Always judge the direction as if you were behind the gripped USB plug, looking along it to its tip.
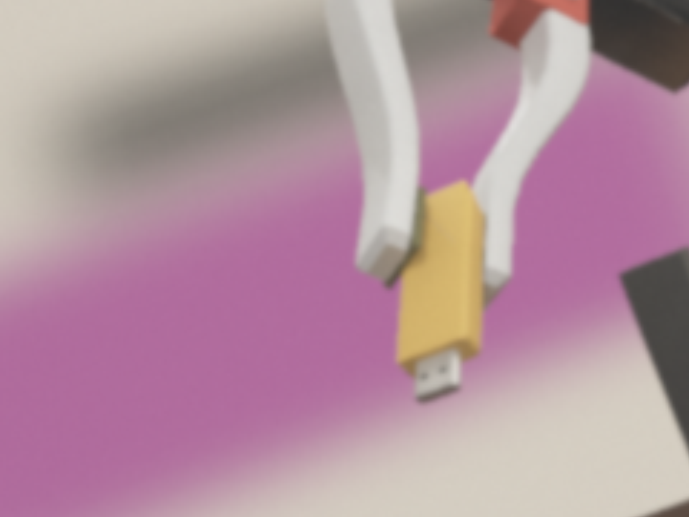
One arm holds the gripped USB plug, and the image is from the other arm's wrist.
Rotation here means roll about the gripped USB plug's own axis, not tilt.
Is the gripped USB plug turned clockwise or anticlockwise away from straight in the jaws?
Anticlockwise
